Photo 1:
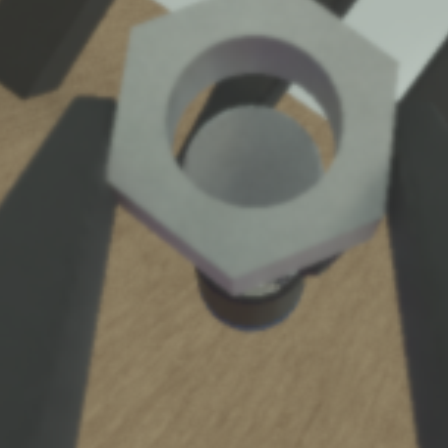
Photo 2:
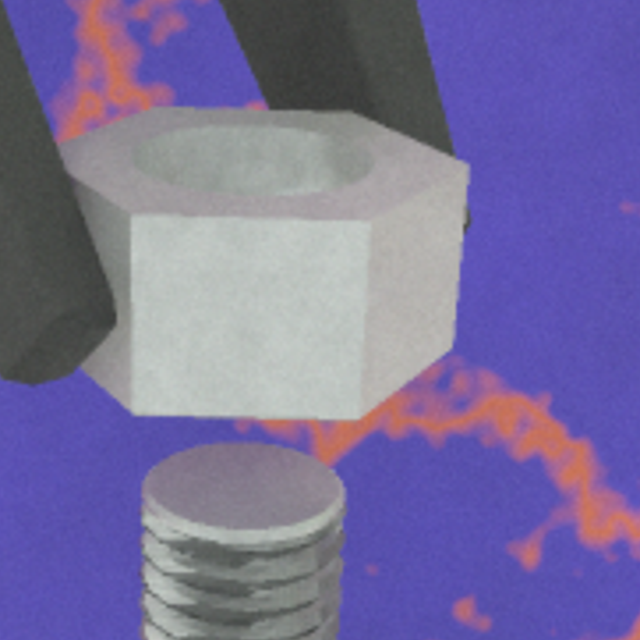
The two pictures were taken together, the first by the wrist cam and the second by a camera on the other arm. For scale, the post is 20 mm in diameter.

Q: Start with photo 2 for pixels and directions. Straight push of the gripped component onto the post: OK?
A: Yes. It's lined up and straight, so guide it straight on.
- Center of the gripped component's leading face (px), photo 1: (253, 151)
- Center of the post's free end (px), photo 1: (253, 172)
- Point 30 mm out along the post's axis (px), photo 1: (254, 121)
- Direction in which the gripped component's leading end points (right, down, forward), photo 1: [0.02, 0.35, 0.94]
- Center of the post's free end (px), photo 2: (243, 483)
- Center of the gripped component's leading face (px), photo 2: (247, 344)
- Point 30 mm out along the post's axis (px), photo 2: (252, 169)
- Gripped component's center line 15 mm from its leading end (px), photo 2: (252, 181)
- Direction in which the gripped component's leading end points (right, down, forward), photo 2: [-0.03, 0.87, 0.48]
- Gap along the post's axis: 14.0 mm
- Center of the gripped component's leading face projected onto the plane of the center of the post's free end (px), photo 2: (243, 483)
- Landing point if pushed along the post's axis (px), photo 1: (253, 172)
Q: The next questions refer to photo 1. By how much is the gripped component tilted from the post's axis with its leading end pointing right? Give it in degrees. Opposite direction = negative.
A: 0
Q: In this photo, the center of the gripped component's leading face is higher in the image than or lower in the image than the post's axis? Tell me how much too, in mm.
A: 0.0 mm
